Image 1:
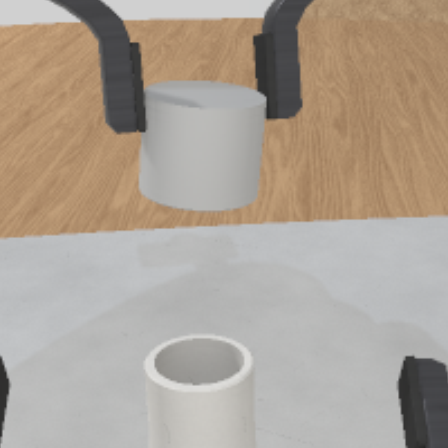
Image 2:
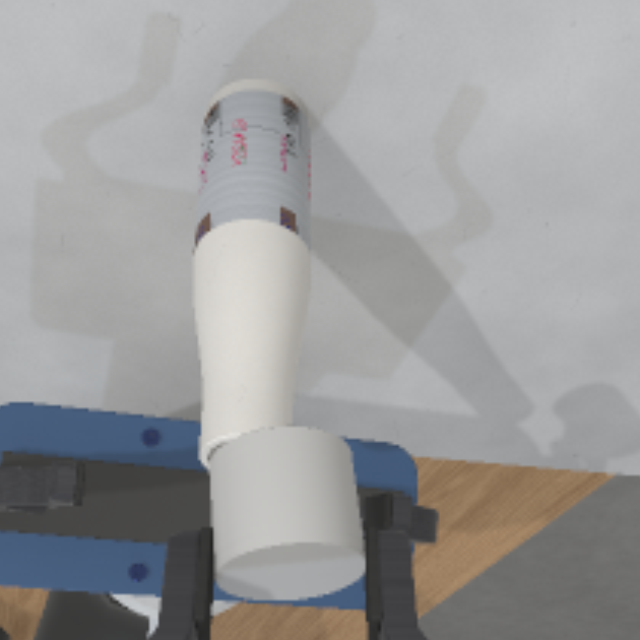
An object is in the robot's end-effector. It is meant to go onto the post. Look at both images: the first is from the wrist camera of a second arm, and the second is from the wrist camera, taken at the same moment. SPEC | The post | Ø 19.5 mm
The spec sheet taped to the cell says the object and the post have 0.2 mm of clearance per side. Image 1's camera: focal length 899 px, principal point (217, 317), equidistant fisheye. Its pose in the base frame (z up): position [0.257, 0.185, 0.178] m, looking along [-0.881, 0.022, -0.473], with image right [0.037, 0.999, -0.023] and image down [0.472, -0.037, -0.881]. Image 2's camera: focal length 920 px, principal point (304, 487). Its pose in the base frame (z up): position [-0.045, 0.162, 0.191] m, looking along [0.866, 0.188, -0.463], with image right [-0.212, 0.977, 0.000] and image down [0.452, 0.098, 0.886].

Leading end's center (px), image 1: (198, 191)
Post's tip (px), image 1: (199, 360)
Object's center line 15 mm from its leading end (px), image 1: (203, 119)
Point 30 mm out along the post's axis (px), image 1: (193, 200)
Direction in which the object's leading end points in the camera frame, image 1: [-0.07, 0.89, 0.46]
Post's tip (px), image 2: (246, 459)
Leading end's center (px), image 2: (280, 462)
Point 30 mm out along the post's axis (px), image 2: (241, 594)
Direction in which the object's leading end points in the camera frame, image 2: [-0.10, -0.89, 0.45]
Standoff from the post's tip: 19 mm
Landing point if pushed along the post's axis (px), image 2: (281, 367)
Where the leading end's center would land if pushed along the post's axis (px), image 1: (201, 276)

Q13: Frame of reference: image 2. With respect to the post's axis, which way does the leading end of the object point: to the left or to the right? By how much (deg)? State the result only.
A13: 6 degrees left

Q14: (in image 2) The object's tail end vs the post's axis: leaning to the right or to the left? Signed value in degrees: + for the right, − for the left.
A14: 6

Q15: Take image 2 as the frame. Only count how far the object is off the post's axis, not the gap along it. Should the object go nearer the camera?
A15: No

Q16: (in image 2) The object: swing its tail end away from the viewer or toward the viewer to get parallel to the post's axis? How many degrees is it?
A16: 0 degrees

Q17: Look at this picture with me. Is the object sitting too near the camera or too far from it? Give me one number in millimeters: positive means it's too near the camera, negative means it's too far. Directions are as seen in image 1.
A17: -34 mm

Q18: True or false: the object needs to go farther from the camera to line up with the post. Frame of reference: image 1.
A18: False
